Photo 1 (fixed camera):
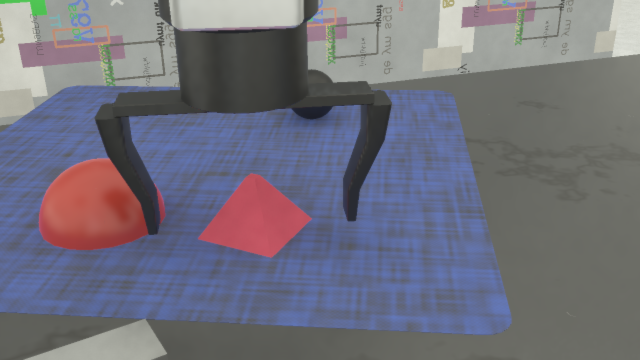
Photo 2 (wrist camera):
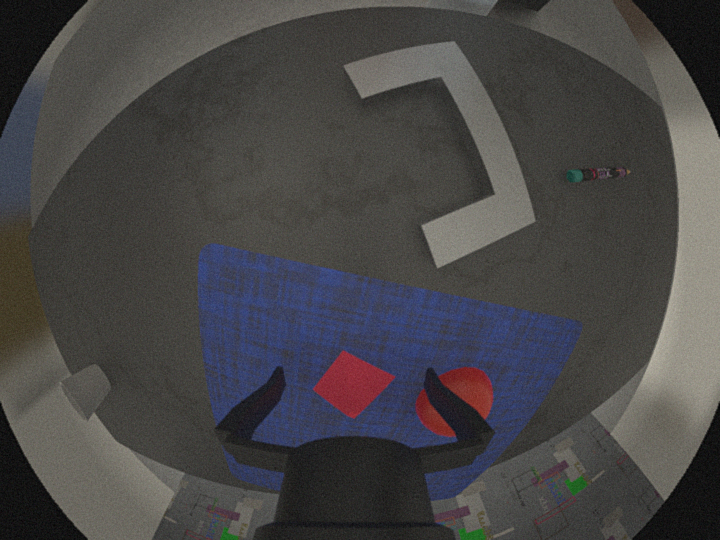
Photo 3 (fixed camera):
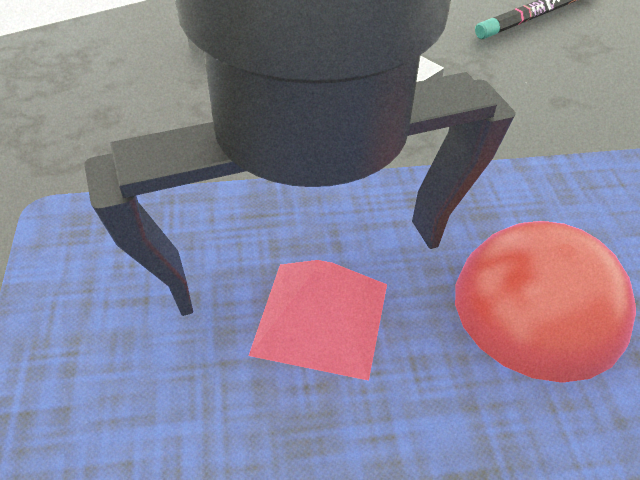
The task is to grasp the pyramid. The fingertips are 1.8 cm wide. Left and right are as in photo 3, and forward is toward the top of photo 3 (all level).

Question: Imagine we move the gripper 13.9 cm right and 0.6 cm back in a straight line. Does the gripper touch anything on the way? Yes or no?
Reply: Yes
